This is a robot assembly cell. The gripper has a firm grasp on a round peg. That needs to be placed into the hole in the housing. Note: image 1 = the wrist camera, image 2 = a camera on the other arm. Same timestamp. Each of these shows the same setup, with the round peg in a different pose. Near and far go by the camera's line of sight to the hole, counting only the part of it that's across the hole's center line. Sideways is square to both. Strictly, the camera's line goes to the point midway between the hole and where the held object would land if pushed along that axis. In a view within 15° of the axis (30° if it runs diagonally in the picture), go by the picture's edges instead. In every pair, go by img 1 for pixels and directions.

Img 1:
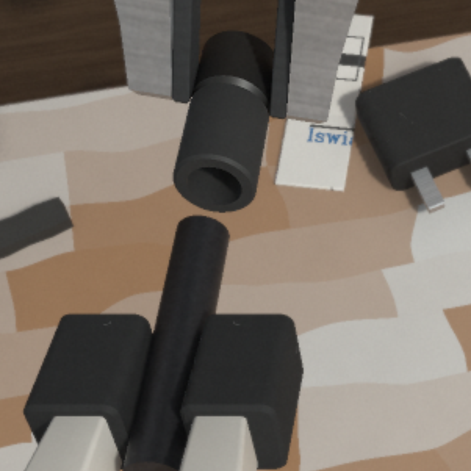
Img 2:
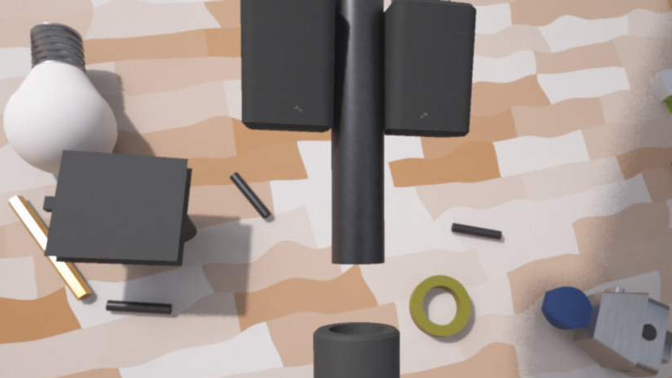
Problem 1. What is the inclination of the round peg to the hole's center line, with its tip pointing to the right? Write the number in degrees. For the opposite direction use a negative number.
-0.2

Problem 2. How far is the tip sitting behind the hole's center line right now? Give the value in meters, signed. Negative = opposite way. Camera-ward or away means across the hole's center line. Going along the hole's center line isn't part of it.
0.000
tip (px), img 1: [203, 233]
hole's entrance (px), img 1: [214, 186]
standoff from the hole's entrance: 0.007 m

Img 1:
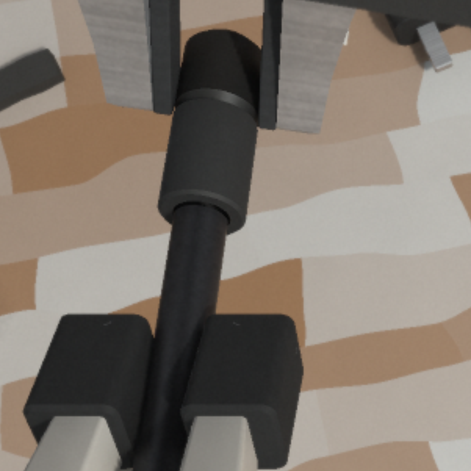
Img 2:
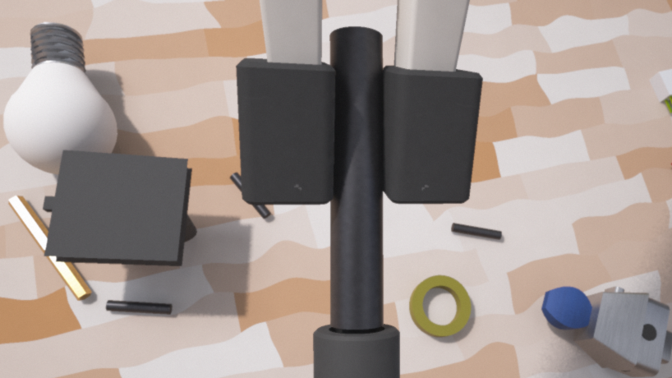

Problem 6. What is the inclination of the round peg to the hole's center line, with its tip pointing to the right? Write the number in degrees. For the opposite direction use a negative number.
-0.1

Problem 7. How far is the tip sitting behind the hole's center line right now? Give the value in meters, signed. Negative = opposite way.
0.000
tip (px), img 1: [200, 219]
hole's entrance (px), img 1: [201, 216]
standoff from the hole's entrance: 0.000 m

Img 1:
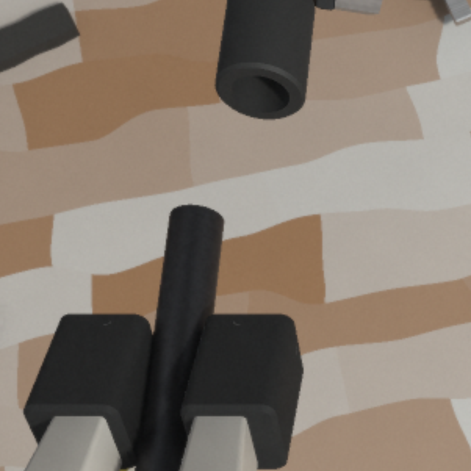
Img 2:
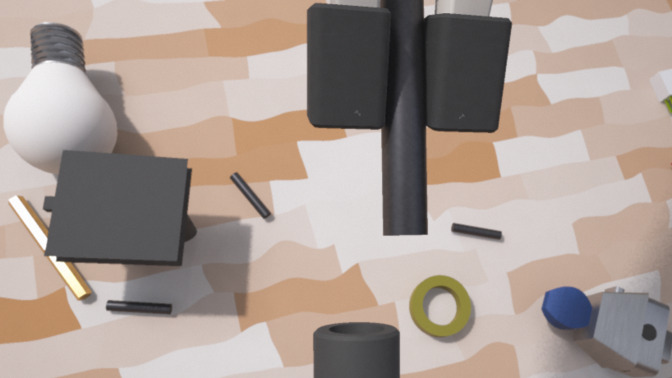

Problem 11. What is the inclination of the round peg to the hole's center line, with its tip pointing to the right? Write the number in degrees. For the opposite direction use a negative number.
-1.0

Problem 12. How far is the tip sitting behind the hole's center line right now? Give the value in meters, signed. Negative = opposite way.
0.011
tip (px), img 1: [197, 218]
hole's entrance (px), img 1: [260, 94]
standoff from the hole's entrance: 0.011 m
